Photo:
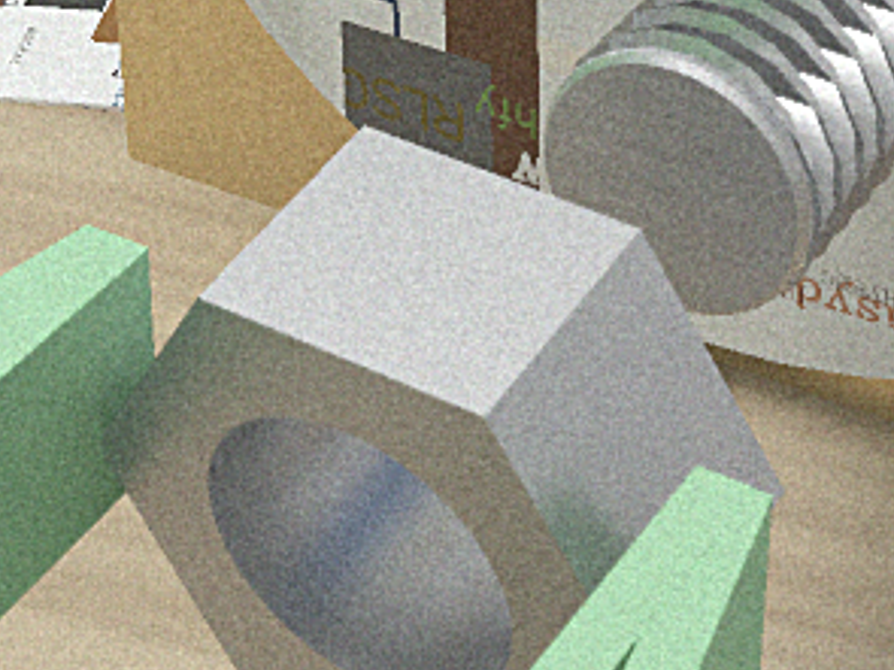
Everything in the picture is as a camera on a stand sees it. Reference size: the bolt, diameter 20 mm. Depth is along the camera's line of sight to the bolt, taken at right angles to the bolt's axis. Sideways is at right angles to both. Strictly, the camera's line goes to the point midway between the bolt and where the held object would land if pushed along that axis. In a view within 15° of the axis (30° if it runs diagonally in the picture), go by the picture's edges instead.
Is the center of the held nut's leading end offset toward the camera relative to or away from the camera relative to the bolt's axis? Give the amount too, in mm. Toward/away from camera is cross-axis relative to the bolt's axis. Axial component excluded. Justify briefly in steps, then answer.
Leading end at (511, 375), bolt at (669, 189)
Gap along the axis ≈ 17.7 mm
Pushed straight on, it lands at (650, 227)
Its miss has a component of 40.2 px away from the camera
Scale that way ≈ 11.4 px/mm
Offset = 40.2 / 11.4 = 3.5 mm
=> 3.5 mm away
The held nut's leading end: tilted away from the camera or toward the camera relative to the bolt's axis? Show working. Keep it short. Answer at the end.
If it were straight, the held nut would be seen about 47° from end-on
It's seen about 53° from end-on
Its tail end leans 53 - 47 = 6° away from the camera, so its leading end points toward the camera
=> Toward
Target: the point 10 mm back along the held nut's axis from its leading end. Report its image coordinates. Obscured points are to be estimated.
(422, 482)
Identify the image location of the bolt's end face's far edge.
(599, 263)
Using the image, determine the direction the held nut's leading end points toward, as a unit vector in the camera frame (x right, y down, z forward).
[0.54, -0.51, 0.67]
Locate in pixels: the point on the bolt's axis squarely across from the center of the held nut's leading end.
(530, 337)
